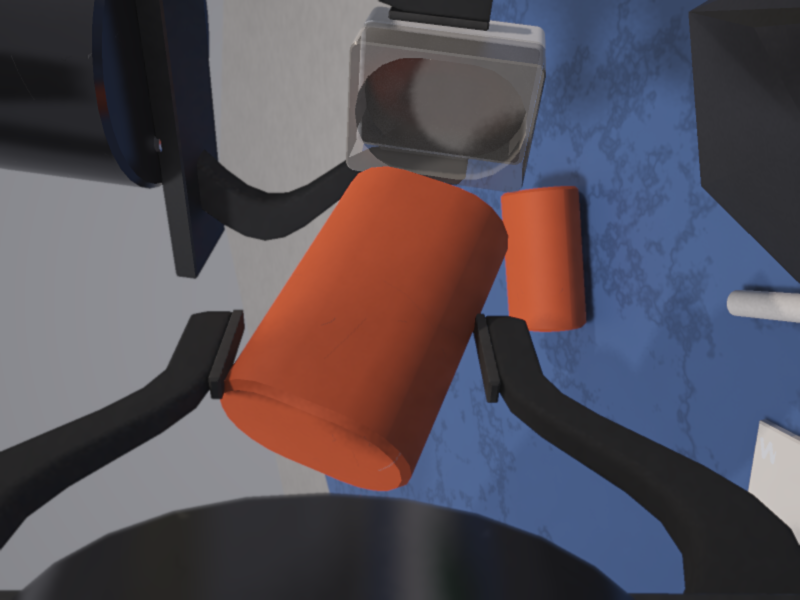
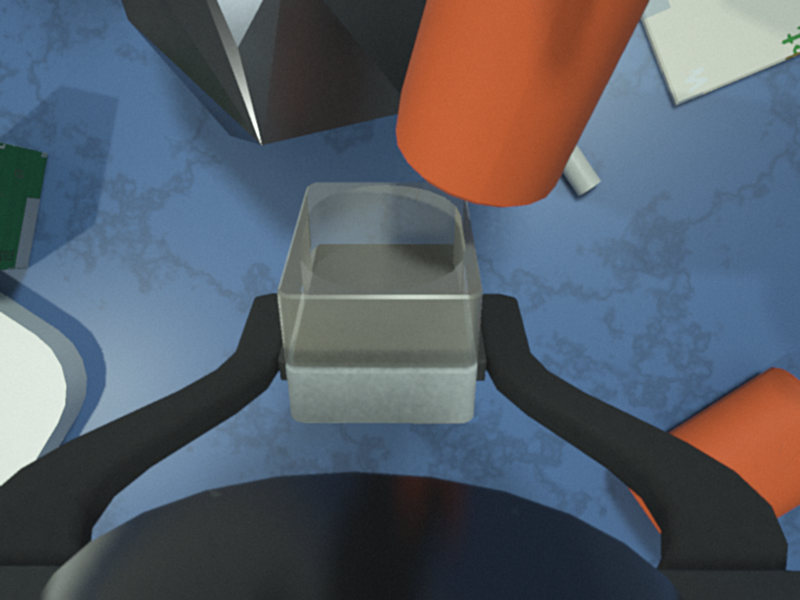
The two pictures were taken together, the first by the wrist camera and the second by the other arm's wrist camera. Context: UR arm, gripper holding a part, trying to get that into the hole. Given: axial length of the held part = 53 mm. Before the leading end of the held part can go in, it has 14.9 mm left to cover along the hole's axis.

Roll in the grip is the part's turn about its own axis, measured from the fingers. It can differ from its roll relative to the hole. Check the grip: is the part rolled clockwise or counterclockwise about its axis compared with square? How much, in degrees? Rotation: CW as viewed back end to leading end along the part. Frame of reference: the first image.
1° clockwise
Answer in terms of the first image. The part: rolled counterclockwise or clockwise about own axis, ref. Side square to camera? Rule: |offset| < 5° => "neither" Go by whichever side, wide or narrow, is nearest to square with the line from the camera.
counterclockwise
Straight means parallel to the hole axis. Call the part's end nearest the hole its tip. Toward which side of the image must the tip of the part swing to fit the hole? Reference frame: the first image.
Left
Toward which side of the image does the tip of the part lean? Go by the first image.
Right
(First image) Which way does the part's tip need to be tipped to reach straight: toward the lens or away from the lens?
Away from the lens, by 16°.
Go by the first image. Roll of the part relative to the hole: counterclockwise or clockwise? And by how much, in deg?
2° clockwise
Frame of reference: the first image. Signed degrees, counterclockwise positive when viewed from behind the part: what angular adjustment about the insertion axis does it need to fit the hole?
+2
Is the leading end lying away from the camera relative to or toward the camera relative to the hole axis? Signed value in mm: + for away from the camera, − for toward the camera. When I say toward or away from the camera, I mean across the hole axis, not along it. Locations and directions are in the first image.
14
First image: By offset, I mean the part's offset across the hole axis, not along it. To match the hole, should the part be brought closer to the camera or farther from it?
Closer
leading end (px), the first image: [428, 217]
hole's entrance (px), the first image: [439, 121]
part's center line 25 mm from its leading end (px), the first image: [379, 311]
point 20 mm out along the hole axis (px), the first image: [428, 168]
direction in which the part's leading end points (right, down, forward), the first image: [0.38, -0.74, 0.56]
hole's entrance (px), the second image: [383, 230]
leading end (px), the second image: [475, 137]
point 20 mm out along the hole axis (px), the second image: [381, 105]
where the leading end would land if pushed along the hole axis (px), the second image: [469, 228]
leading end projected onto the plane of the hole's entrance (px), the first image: [436, 181]
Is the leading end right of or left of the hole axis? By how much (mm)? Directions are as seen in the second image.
14 mm right
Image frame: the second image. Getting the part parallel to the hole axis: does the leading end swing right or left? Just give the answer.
right
